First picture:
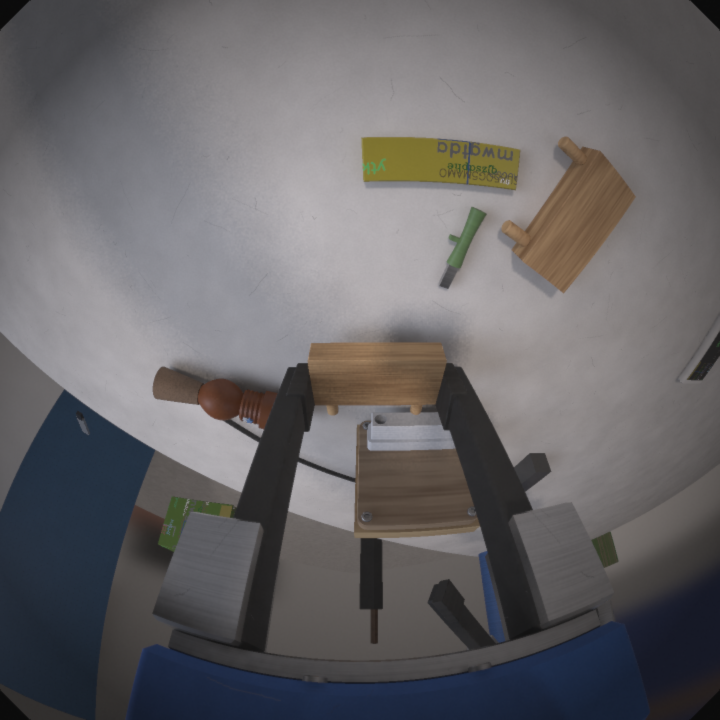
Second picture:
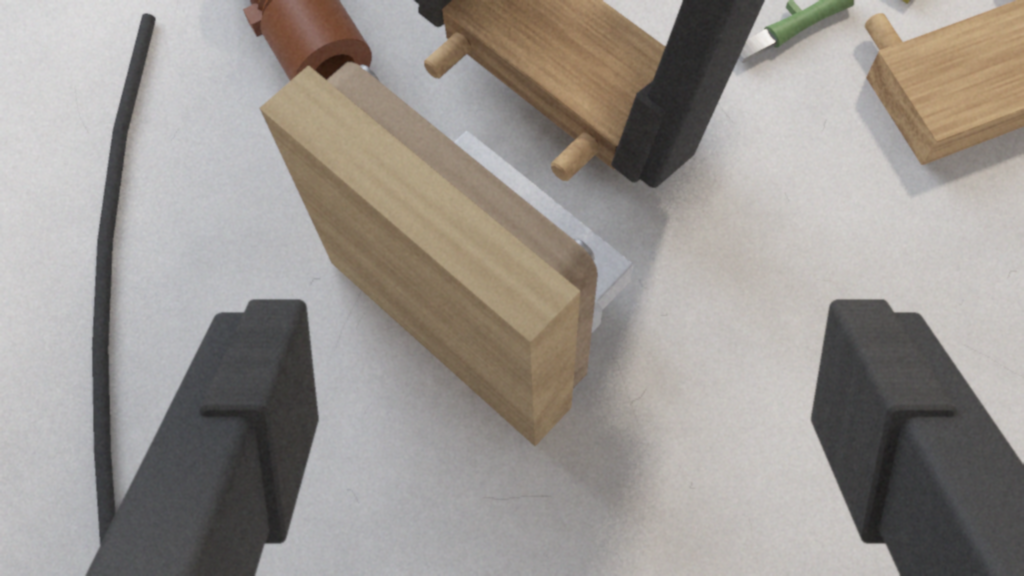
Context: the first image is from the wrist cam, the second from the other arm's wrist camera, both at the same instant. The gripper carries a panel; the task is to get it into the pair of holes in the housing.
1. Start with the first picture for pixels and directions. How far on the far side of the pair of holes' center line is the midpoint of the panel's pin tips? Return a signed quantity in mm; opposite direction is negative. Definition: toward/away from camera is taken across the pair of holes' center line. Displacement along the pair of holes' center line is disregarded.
-5.7
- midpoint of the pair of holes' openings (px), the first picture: (419, 419)
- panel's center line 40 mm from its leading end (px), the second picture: (594, 26)
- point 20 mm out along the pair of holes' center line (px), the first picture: (425, 396)
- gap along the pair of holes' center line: 8.2 mm
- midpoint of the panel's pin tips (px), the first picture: (374, 411)
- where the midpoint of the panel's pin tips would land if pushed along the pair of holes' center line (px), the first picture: (374, 420)
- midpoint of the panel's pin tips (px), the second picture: (493, 120)
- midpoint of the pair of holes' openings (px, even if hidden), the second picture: (547, 204)
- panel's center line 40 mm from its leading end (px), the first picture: (377, 358)
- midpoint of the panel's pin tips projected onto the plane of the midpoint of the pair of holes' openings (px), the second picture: (471, 141)

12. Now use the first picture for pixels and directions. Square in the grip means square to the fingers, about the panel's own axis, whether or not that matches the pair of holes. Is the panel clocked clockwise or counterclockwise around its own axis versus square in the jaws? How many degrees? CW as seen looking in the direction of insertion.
0.0°

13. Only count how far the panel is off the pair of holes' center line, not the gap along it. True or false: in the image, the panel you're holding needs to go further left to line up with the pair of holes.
False

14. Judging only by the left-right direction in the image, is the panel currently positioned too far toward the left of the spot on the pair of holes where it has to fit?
Yes

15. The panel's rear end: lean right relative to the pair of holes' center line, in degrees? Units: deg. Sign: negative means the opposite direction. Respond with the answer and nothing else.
0.0

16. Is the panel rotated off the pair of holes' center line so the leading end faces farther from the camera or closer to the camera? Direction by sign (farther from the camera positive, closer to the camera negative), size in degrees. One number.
0.0

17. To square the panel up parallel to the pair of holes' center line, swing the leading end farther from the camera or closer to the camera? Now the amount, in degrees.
0.0°
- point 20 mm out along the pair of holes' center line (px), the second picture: (600, 152)

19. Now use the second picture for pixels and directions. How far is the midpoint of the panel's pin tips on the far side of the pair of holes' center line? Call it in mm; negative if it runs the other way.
9.3

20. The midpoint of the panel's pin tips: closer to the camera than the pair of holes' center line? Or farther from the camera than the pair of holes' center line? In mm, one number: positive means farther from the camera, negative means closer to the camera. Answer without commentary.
9.3

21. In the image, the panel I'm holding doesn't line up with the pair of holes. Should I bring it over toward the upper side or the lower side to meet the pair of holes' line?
lower

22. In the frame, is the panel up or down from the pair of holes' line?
It's up from the line in the frame.
